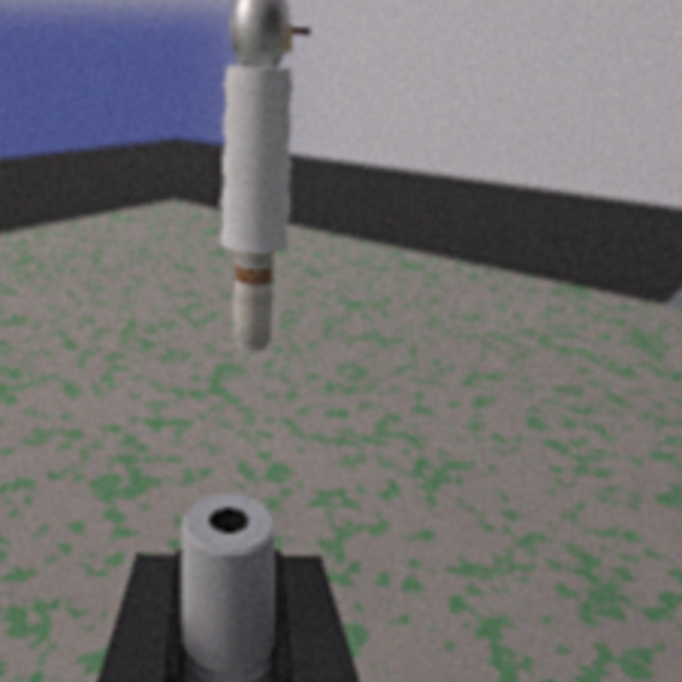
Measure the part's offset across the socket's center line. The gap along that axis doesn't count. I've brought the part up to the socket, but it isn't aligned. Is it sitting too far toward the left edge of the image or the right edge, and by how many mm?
The right edge, 2.9 mm

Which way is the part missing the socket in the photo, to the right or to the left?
It's missing it to the right.
